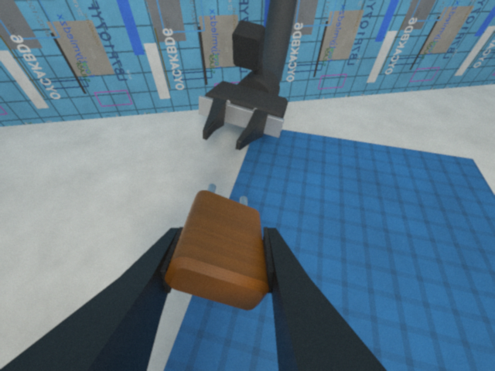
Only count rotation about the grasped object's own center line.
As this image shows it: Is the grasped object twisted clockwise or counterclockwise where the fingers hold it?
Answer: Clockwise

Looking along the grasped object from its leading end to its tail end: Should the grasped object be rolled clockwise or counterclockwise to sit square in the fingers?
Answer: Clockwise

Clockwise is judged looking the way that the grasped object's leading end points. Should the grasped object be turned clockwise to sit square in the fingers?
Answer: No

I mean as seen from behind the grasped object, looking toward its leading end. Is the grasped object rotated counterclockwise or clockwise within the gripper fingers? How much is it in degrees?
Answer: Clockwise, 25 degrees
